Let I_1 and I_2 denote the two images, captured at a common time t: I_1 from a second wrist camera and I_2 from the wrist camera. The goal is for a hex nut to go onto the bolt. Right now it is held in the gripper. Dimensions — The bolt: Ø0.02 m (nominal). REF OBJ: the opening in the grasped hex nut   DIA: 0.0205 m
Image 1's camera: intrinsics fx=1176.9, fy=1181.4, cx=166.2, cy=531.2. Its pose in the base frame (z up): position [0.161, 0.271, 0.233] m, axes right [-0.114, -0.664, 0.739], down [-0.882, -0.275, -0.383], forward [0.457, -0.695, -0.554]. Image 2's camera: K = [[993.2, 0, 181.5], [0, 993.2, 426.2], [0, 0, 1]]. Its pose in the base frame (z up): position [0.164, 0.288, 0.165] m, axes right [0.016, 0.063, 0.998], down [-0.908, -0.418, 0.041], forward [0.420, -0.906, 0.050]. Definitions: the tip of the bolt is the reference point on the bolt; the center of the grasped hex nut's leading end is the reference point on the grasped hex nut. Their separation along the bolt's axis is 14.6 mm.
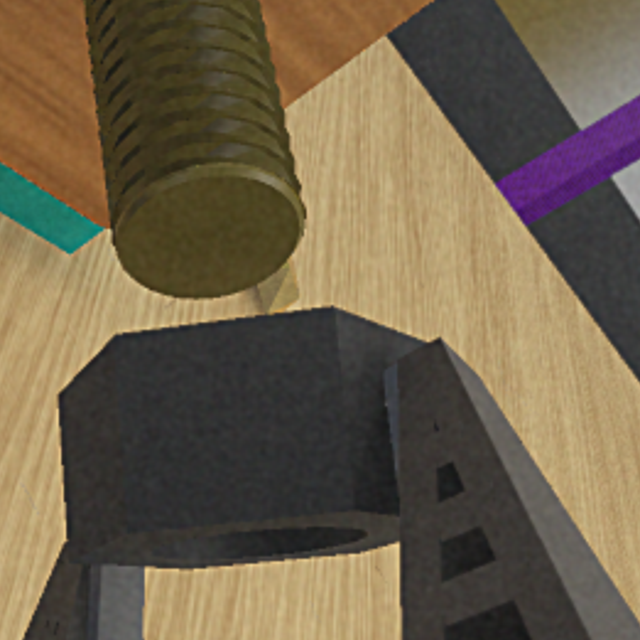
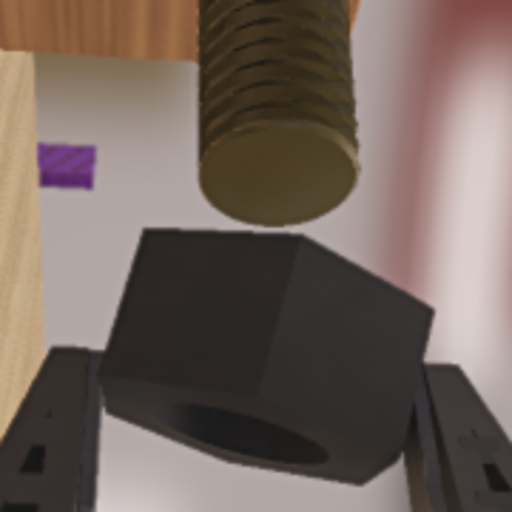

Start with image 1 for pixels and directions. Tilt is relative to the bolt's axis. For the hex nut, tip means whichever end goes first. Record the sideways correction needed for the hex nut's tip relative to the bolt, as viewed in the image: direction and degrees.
Left, 5°

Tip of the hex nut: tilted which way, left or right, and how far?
5° to the right

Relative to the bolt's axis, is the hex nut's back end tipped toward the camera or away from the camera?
Away

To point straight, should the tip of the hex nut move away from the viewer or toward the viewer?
away

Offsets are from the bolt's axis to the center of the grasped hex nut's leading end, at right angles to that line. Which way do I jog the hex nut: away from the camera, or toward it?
toward

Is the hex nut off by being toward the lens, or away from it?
Away from the lens, 1.7 mm.

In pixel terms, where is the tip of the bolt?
x=210, y=241

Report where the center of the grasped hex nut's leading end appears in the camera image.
x=243, y=368

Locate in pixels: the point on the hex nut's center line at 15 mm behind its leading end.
x=257, y=523

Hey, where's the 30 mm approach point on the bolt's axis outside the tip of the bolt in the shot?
x=254, y=502

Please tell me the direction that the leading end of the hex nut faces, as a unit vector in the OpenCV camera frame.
[-0.08, -0.99, 0.14]

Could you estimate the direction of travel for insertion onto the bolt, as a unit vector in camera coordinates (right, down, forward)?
[-0.11, -0.88, 0.46]

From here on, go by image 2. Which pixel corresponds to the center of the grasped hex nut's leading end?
x=278, y=295

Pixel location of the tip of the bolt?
x=278, y=181

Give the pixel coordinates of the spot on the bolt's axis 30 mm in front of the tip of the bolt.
x=285, y=408

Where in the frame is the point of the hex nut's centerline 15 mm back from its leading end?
x=244, y=418

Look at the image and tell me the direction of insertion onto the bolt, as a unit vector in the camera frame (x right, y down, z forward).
[0.02, -0.91, 0.42]

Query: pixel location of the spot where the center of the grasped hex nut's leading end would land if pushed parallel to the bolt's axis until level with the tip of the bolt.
x=275, y=191

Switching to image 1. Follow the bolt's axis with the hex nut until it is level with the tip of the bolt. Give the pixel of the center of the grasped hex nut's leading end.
x=222, y=250
